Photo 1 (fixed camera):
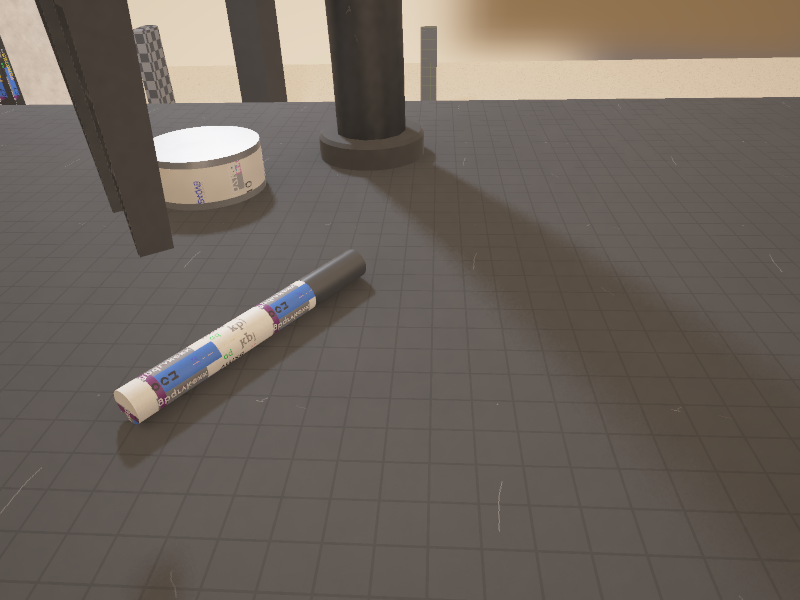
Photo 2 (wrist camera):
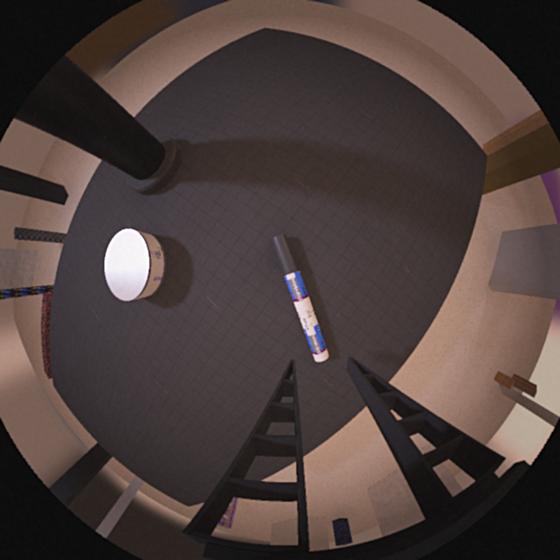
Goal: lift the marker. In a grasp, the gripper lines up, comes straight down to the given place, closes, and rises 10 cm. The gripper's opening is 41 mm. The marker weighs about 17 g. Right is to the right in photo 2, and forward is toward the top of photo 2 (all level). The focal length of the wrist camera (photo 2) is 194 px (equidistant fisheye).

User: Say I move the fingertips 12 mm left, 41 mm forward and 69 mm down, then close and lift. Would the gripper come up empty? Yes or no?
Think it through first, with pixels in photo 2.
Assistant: Open fingertips: (281, 299) and (319, 299)
Their height above the table: 5 mm
Way in: clear.
The fingers overlap it by 11 mm from their tips.
Width at the pads: 20 mm
Once gripped, the pads press on it head-on.
Weight: about 17 g
Center of mass: (301, 300), 1 mm horizontally from the middle of where it's gripped
The pads can hold that.
Answer: No

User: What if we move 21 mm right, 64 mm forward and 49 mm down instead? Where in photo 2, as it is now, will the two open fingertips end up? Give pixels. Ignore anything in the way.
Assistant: (315, 278) and (356, 278)

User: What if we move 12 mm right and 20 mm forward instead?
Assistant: (311, 341) and (364, 338)
